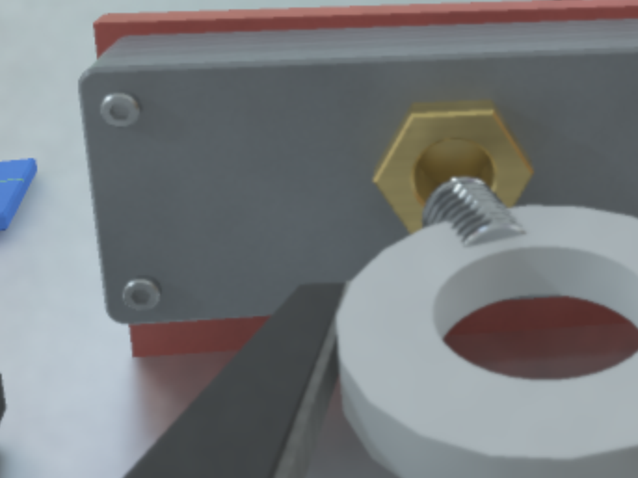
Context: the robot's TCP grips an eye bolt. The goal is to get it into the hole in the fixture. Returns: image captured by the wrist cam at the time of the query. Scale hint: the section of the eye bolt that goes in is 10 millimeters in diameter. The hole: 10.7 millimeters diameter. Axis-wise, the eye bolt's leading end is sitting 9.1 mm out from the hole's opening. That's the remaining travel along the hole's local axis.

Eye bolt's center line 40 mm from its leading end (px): (609, 421)
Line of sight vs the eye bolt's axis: 34°
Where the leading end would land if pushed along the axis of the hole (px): (456, 179)
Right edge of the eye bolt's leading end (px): (494, 203)
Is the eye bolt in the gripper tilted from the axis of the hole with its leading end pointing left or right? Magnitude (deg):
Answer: Left, 17°
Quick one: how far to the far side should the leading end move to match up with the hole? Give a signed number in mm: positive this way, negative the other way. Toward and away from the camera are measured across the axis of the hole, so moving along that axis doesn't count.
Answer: 0
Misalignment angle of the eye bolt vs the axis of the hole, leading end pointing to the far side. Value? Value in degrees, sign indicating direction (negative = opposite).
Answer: -1
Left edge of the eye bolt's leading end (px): (421, 221)
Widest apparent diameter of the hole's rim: 81 px
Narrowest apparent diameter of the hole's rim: 73 px
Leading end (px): (458, 212)
